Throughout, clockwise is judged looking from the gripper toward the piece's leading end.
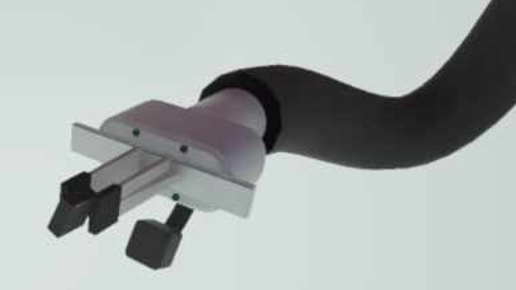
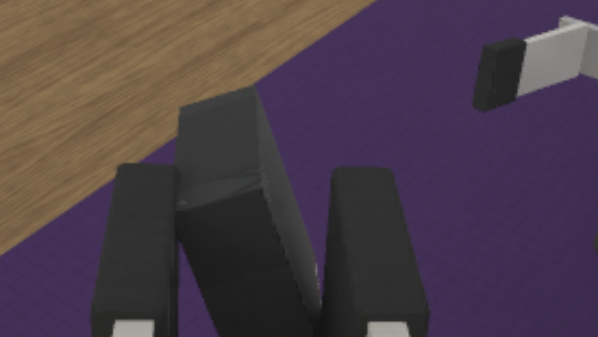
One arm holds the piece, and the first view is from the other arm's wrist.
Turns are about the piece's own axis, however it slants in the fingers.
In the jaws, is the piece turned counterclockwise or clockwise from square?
counterclockwise

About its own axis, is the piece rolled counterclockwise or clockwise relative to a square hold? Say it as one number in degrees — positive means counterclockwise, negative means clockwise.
20
